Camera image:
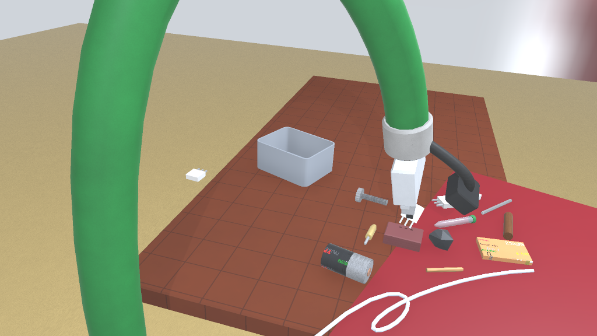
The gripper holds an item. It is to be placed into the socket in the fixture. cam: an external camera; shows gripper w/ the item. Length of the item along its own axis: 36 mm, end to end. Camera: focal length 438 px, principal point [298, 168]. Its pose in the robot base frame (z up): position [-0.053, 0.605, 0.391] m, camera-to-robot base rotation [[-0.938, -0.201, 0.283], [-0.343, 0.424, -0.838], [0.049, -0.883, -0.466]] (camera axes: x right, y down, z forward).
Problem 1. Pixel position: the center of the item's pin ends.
[404, 225]
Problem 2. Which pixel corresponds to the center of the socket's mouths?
[405, 228]
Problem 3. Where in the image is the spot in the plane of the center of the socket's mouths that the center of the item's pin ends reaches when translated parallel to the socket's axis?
[404, 228]
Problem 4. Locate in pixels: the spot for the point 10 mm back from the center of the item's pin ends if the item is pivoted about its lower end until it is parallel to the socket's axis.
[405, 219]
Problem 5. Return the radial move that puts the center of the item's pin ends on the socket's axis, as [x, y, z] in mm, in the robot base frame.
[-2.4, -2.2, 0.0]
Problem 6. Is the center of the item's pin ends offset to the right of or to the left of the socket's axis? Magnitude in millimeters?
left, 2 mm
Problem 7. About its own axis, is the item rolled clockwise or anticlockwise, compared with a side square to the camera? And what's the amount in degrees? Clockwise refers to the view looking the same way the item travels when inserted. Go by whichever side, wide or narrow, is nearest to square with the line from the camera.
Hard to tell from this view: probably between 9° clockwise and 25° anticlockwise. I'd look again from closer, or from another side.
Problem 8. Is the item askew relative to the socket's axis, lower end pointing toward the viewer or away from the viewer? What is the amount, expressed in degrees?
toward, 24°
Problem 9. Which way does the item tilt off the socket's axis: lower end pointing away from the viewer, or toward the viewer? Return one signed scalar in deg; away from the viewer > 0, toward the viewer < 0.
-24
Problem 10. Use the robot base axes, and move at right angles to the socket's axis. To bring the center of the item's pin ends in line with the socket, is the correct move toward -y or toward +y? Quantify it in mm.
Hard to tell from this view: probably between 9 mm -y and 2 mm +y. I'd look again from closer, or from another side.
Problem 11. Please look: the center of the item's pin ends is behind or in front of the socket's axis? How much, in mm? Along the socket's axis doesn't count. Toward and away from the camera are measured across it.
Can't tell exactly from this view: somewhere between 10 mm in front and 1 mm behind. I'd look again from closer, or from another side.
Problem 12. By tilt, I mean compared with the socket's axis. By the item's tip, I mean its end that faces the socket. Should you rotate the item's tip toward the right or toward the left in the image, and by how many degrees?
Toward the right, 17°
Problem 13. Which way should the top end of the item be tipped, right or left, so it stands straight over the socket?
It should be tipped left.
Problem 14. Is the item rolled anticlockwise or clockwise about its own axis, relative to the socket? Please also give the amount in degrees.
Can't tell exactly from this view: probably between 12° clockwise and 22° anticlockwise. A closer look or another angle would help.
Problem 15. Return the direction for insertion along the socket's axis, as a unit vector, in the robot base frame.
[0.00, 0.00, -1.00]
